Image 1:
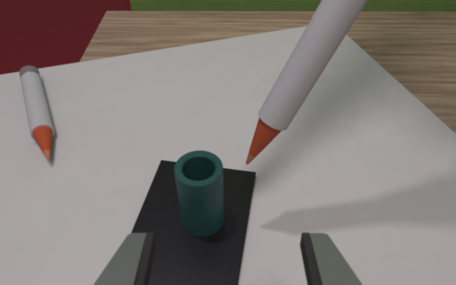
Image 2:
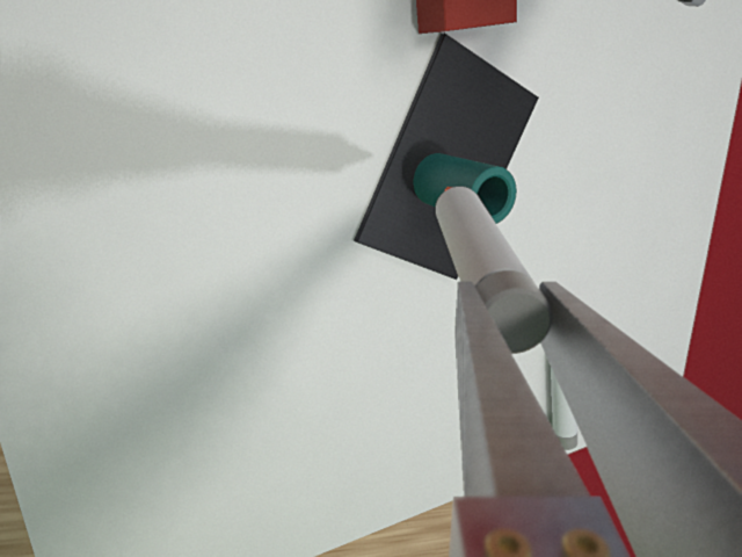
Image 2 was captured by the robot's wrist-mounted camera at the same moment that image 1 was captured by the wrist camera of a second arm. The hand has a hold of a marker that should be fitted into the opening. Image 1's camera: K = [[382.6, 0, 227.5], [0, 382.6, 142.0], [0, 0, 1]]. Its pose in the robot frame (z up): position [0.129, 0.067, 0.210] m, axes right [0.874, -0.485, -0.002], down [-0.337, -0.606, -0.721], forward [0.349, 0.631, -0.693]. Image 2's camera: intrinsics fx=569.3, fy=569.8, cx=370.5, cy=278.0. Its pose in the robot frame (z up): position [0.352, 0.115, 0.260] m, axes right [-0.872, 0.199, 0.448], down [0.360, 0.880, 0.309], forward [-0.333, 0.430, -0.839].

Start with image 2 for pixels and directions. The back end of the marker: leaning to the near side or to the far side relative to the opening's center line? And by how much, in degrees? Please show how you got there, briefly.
Leading end at [448, 188]
50 mm back along its center line: [464, 220]
If it were straight, that would be at [518, 211]
The difference has a component of 39.6 px to the near side
At about 1.95 px/mm, that's 39.6 / 1.95 = 20.3 mm
Its back end leans asin(20.3 / 50) = 24° that way, so its leading end points to the far side
So: near side, 24 degrees

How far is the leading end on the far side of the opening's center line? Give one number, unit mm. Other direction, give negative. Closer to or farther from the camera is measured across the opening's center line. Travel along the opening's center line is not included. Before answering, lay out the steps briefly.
Image 2: leading end at [448, 188], opening at [493, 196]
Image 1: leading end at [246, 163], opening at [198, 167]
Let g be the gap along the axis, d the offset away from image 2's camera, and s the offset downward in image 2
s ≈ 2.7 mm
In image 2 it looks -21.4 mm out along the axis: 0.65 g + 0.76 d - 0.01 s = -21.4
In image 1 it looks 29.5 mm across the axis (right is positive): -0.99 d + 0.16 s = 29.5
Solving: g = 1.4 mm, d = -29.4 mm
So: -29.4

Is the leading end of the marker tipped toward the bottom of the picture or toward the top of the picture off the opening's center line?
up
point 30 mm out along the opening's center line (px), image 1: [195, 130]
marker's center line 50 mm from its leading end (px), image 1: [287, 96]
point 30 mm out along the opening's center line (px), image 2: [535, 209]
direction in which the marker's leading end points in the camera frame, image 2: [0.00, -0.39, 0.92]
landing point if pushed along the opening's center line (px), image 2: [446, 188]
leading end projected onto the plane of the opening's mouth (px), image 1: [246, 165]
